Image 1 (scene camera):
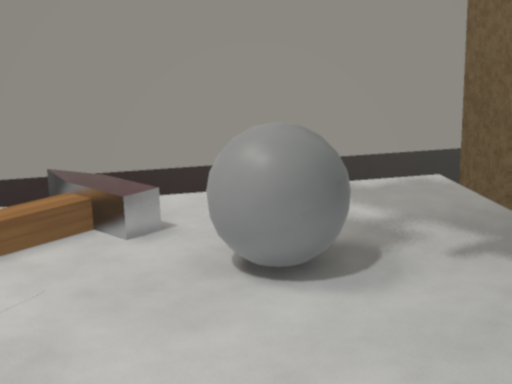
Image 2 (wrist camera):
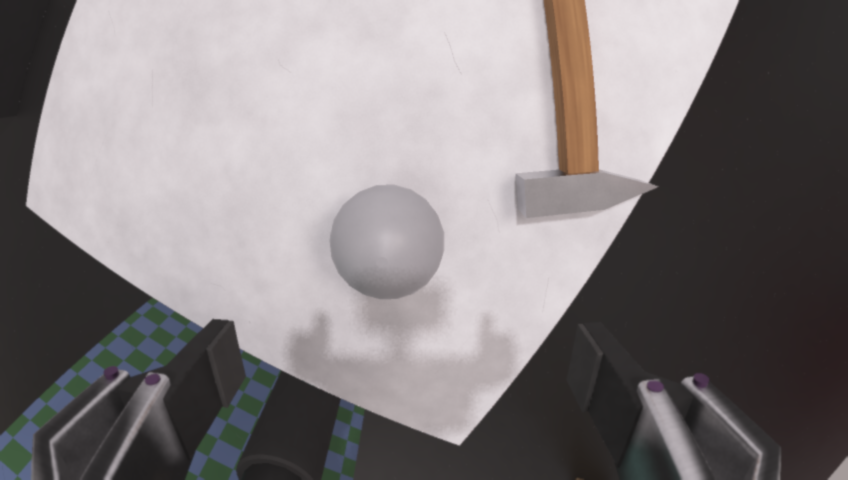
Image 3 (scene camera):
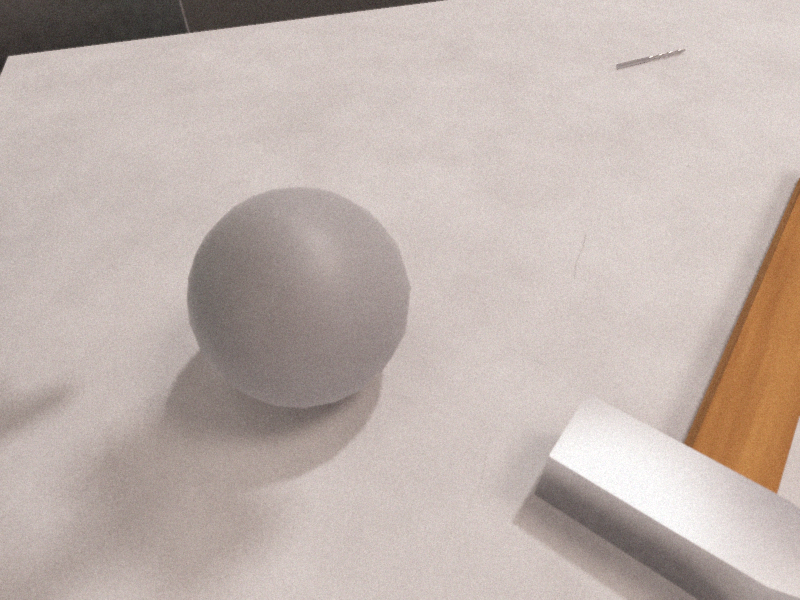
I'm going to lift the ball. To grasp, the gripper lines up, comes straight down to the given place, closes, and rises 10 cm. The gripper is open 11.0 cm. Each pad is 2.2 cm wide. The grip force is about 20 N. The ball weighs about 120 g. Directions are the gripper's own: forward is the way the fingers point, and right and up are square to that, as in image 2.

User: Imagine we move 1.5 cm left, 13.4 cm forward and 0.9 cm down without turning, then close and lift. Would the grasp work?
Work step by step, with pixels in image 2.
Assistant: Open fingertips: [302, 246] and [476, 247]
Their height above the table: 4.3 cm
Way in: clear.
The fingers overlap it by 3.0 cm from their tips.
Width at the pads: 7.0 cm
Once gripped, the pads press on it about 10° from head-on.
Weight: about 120 g
Center of mass: [387, 242], 0.1 cm horizontally from the middle of where it's gripped
The pads can hold that.
Answer: Yes.
